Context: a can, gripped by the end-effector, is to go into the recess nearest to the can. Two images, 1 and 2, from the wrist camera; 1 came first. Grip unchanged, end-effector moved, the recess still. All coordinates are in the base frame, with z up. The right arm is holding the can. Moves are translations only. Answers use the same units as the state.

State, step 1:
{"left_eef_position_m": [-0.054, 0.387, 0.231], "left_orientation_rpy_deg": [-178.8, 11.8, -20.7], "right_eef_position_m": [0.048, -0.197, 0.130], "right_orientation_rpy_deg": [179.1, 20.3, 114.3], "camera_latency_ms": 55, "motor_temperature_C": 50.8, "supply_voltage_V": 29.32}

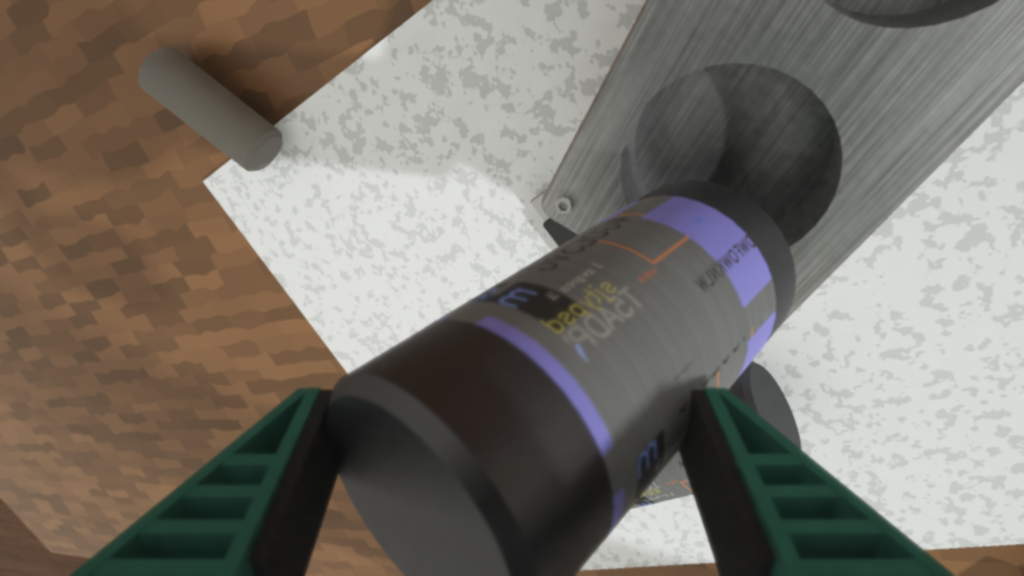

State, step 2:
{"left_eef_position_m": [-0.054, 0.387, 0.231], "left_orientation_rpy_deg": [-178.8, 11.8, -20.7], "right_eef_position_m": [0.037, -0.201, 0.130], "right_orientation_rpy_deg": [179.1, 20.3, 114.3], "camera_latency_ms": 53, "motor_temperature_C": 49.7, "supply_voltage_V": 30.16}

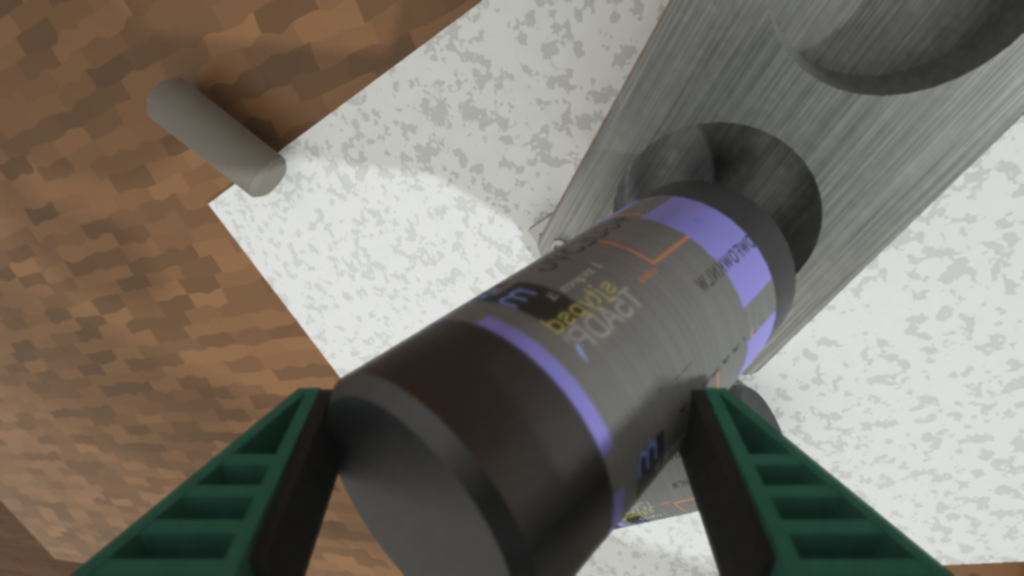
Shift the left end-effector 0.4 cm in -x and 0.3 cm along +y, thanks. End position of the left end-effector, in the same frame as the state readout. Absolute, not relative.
[-0.058, 0.390, 0.231]

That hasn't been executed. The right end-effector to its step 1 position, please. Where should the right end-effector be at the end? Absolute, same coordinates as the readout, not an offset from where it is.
[0.048, -0.197, 0.130]
